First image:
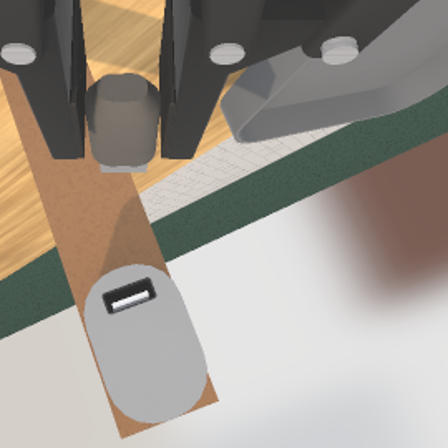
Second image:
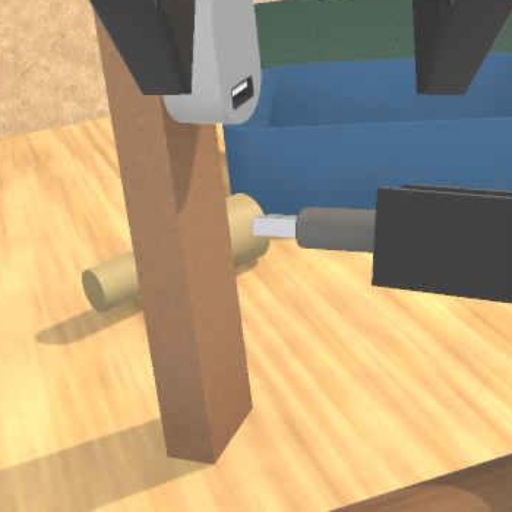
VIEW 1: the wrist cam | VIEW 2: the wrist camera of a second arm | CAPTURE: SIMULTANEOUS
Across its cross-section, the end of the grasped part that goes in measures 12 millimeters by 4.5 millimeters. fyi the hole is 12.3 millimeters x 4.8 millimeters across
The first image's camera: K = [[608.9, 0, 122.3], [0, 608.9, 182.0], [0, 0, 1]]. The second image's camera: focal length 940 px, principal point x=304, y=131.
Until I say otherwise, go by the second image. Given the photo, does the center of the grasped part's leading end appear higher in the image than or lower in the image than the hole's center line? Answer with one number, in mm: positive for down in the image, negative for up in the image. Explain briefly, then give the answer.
Leading end at x=261, y=224, hole at x=242, y=92
Gap along the axis ≈ 5.7 mm
Pushed straight in, it lands at x=241, y=223
Its miss has a component of 130.7 px down in the image
Scale that way ≈ 3.93 px/mm
Offset = 130.7 / 3.93 = 33.3 mm
=> 33.3
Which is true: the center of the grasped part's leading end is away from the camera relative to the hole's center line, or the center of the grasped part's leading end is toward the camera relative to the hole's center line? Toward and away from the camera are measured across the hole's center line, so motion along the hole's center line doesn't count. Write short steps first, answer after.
Leading end at x=261, y=224, hole at x=242, y=92
Gap along the axis ≈ 5.7 mm
Pushed straight in, it lands at x=241, y=223
Its miss has a component of 3.3 px away from the camera
Scale that way ≈ 1.63 px/mm
Offset = 3.3 / 1.63 = 2.0 mm
=> away
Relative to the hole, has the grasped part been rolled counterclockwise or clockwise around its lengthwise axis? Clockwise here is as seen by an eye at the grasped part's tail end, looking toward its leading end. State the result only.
clockwise
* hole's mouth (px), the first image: x=129, y=295
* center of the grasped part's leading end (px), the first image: x=123, y=165
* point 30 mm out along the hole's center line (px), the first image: x=129, y=275
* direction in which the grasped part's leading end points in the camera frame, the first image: [0.01, 0.32, 0.95]
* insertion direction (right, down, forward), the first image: [0.01, 0.32, 0.95]
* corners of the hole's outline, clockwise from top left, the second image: x=231, y=90, x=251, y=76, x=253, y=94, x=234, y=108
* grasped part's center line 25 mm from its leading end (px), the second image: x=355, y=230
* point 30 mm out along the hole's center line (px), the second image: x=355, y=93
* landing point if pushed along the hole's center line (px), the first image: x=124, y=172
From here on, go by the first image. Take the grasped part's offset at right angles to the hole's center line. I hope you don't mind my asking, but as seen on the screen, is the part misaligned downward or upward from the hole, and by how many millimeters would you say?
Upward, 33.3 mm
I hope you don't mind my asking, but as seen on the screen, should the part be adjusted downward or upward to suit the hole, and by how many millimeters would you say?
Downward, 33.3 mm
